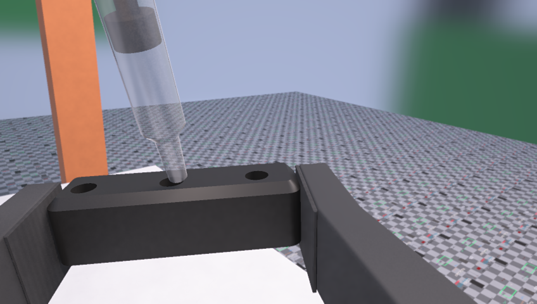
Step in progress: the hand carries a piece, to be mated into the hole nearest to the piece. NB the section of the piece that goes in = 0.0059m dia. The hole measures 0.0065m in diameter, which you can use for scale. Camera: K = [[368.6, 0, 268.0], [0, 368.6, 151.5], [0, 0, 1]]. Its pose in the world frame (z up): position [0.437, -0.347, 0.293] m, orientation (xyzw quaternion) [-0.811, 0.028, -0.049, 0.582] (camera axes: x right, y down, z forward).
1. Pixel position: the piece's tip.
(178, 176)
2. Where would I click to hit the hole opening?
(171, 181)
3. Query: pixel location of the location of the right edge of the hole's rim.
(183, 179)
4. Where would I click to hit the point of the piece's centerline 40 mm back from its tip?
(131, 20)
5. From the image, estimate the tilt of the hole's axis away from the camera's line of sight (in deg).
68°
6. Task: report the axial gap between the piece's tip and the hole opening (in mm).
3 mm
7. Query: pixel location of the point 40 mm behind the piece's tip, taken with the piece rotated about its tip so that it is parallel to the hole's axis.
(155, 11)
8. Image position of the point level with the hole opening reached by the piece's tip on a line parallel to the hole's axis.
(179, 186)
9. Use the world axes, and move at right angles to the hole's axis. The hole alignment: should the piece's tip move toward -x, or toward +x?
-x
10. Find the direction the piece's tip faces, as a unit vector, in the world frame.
[0.16, 0.30, -0.94]
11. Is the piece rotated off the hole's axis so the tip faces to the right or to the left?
Right
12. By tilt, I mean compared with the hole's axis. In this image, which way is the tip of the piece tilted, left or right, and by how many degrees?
Right, 7 degrees
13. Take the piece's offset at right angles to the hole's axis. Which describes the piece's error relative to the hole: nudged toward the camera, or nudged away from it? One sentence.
It's nudged toward the camera.
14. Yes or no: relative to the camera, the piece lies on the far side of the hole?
No
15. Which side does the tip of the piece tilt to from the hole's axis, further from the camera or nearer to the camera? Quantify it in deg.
Further, 16°
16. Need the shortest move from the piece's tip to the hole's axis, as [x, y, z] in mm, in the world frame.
[-2.5, 3.8, -0.2]
